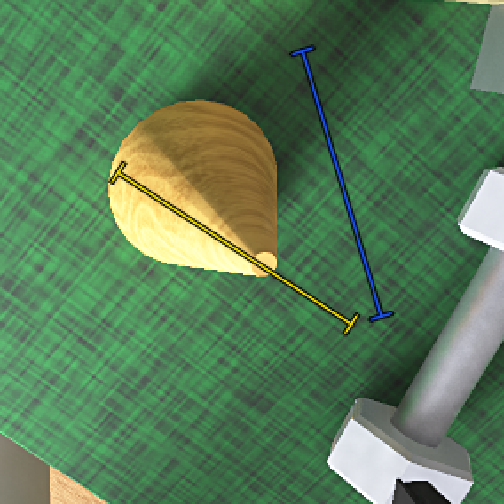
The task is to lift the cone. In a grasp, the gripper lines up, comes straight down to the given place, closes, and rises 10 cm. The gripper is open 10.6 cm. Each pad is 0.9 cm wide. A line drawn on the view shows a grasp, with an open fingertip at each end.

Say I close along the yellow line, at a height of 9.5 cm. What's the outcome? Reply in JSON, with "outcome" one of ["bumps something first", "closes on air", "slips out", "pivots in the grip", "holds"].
{"outcome": "holds"}
